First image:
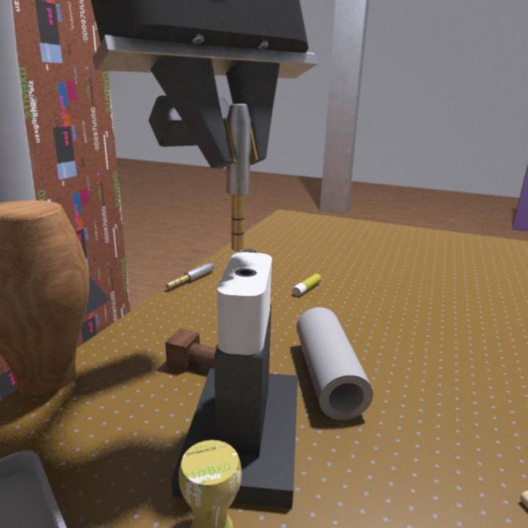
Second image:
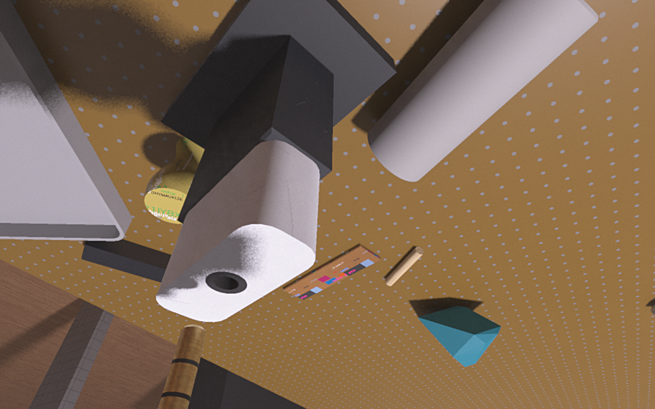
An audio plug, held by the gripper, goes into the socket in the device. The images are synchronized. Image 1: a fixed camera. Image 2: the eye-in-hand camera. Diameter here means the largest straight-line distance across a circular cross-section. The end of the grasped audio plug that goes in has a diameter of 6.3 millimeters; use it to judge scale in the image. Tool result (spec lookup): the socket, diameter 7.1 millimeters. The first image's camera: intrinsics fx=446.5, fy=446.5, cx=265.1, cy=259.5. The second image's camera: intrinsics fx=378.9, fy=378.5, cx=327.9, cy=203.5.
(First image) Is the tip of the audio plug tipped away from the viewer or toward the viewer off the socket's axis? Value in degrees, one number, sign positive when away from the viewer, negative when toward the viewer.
0
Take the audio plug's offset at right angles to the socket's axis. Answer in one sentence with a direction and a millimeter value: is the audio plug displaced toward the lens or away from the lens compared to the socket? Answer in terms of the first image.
It is displaced 3 mm toward the lens.
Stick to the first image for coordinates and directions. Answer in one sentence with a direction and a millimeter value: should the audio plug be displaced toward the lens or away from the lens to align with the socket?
It should be displaced 3 mm away from the lens.
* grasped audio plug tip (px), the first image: (237, 250)
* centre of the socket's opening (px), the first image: (246, 272)
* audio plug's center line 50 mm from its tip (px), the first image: (238, 149)
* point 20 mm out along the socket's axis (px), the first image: (246, 236)
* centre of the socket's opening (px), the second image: (226, 283)
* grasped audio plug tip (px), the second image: (194, 328)
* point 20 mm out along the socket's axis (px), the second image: (210, 352)
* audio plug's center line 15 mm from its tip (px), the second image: (178, 389)
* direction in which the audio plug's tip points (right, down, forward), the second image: [0.02, -0.73, 0.69]
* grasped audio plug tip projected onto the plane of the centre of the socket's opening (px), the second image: (207, 282)
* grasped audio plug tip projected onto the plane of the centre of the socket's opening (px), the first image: (237, 275)
